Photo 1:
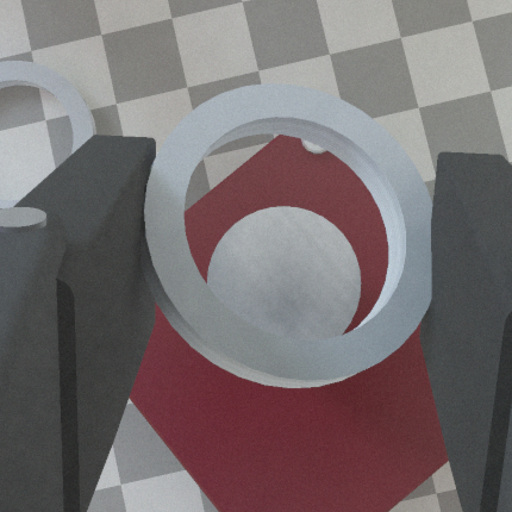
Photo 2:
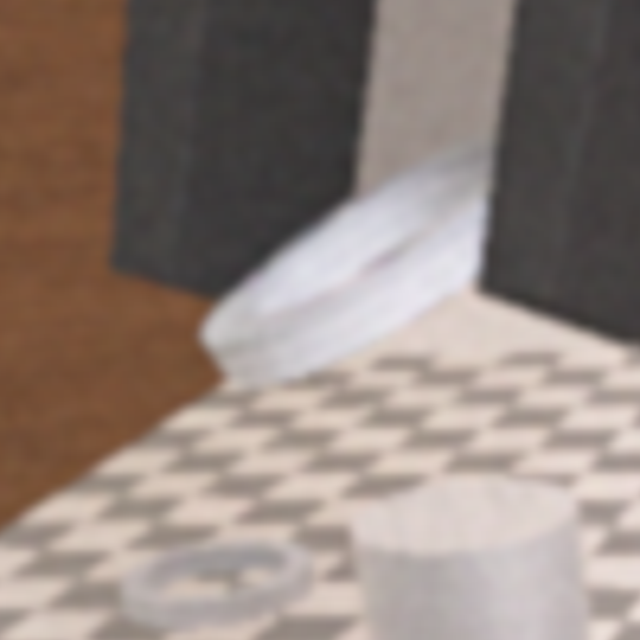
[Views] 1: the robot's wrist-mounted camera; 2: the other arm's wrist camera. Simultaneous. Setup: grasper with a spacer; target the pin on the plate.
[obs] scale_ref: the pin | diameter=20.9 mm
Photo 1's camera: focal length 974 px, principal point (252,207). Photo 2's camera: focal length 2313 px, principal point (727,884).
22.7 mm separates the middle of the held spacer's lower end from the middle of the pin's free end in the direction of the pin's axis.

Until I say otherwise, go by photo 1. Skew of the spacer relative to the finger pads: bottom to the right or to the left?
left

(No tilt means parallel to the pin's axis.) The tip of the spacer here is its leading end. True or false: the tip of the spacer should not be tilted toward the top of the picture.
False

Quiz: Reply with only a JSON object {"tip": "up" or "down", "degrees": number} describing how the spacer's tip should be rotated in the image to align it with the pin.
{"tip": "up", "degrees": 14}

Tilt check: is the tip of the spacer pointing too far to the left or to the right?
left

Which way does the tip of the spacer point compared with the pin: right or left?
Left

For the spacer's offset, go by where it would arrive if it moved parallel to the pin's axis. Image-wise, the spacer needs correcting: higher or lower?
Lower

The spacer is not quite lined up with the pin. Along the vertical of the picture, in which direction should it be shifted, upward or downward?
Downward

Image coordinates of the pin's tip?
(283,282)

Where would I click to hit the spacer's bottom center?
(284,237)

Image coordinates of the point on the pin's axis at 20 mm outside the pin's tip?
(283,277)

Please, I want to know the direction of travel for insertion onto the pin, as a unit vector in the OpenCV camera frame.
[0.04, 0.11, 0.99]

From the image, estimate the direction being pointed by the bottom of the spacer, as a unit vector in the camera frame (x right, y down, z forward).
[-0.30, 0.35, 0.89]

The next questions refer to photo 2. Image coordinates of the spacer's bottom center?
(401,276)

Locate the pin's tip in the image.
(464,513)

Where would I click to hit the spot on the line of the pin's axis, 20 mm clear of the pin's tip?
(435,295)

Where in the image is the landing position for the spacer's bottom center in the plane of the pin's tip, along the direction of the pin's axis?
(436,529)

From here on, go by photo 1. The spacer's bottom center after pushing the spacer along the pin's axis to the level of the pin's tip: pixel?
(285,250)

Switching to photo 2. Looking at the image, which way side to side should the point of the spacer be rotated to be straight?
Left

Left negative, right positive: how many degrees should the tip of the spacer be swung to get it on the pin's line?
-25°
